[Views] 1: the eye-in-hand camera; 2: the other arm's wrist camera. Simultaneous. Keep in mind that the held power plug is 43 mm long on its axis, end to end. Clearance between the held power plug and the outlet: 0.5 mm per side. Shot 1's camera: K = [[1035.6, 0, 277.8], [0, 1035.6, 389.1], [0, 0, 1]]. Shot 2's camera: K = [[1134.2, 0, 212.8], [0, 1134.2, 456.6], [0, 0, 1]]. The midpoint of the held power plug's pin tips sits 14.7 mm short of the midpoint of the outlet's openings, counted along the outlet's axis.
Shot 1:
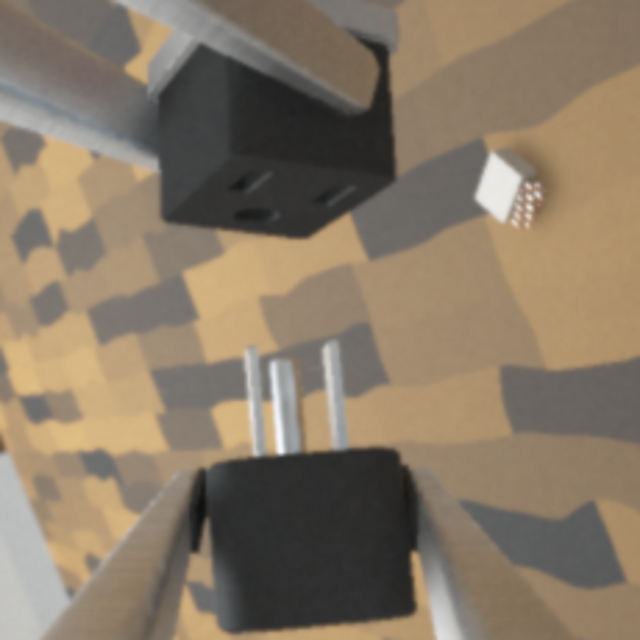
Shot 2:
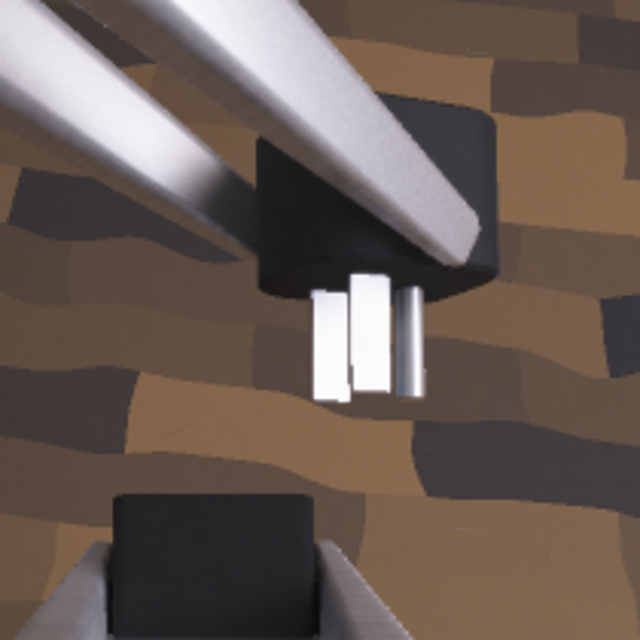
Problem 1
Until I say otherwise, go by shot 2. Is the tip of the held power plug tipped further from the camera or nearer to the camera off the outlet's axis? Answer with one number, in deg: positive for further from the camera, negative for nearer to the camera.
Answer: -3

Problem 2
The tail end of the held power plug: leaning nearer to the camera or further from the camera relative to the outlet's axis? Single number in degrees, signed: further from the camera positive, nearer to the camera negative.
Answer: 3

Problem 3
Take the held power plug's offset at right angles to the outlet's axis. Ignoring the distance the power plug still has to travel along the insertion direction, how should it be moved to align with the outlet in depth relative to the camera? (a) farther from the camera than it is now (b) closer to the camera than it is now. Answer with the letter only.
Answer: b

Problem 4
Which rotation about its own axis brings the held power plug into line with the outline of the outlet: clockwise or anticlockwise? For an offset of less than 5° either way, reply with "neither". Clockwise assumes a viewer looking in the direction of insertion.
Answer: Clockwise
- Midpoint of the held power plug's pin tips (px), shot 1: (287, 352)
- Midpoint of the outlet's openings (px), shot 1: (274, 202)
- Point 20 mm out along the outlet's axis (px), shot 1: (280, 343)
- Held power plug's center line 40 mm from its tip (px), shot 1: (310, 600)
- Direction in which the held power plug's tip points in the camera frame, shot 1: [-0.09, -0.98, 0.16]
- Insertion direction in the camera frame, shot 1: [-0.04, -0.98, 0.18]
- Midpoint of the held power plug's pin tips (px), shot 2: (377, 399)
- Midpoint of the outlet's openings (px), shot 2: (213, 494)
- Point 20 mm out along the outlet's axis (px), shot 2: (213, 355)
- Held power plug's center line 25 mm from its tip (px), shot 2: (375, 242)
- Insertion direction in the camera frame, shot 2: [0.00, 1.00, -0.02]
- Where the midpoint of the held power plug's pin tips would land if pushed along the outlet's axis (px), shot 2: (377, 493)
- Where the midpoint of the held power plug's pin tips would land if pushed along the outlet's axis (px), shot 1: (284, 266)
